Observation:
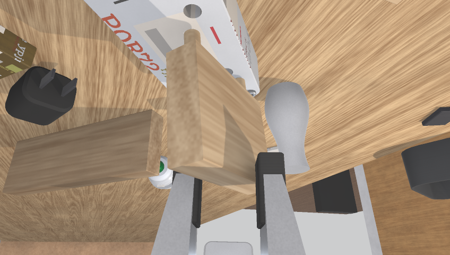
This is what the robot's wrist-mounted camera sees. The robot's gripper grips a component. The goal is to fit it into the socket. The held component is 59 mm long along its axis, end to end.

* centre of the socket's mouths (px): [211, 46]
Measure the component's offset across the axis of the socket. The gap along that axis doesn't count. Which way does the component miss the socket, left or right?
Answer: right
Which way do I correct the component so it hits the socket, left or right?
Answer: left
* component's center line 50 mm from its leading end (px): [228, 158]
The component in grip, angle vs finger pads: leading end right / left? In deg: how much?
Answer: left, 6.1 deg
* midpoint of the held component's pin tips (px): [218, 60]
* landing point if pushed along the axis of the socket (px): [218, 56]
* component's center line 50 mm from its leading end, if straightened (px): [219, 159]
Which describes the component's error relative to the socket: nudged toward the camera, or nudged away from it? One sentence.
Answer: It's nudged away from the camera.
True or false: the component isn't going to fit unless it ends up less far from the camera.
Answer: True
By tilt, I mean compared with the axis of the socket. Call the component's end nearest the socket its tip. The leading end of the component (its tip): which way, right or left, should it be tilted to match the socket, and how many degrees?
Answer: Right, 4.2°
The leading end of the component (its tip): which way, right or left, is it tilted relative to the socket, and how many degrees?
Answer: Left, 4.2°
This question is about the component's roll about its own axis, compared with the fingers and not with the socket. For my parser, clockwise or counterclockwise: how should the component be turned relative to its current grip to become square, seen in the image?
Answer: clockwise
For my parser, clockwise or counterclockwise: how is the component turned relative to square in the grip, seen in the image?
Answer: counterclockwise
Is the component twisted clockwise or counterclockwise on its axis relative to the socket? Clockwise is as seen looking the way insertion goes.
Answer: counterclockwise
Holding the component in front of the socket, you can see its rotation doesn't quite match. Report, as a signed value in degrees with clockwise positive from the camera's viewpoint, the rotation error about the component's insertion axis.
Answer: -11.2 degrees
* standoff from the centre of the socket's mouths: 0.19 cm
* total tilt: 4.2 deg
